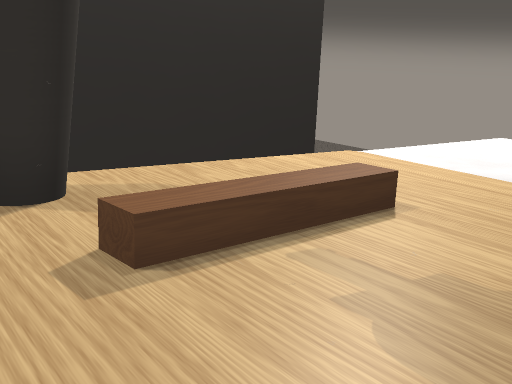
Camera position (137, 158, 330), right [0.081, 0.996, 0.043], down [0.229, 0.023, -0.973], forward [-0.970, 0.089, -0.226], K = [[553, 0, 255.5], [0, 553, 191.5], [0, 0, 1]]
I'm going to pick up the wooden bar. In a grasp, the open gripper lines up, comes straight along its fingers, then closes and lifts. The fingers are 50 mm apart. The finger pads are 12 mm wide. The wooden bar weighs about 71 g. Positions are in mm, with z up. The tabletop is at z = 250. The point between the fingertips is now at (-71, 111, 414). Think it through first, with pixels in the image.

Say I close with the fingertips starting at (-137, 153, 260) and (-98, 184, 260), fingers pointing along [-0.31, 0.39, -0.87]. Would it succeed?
Open fingertips: (196, 202) and (265, 225)
Their height above the table: 10 mm
Way in: clear.
The fingers overlap it by 17 mm from their tips.
Width at the pads: 30 mm
Once gripped, the pads press on it head-on.
Weight: about 71 g
Center of mass: (272, 203)
The pads can hold that.
Answer: Yes
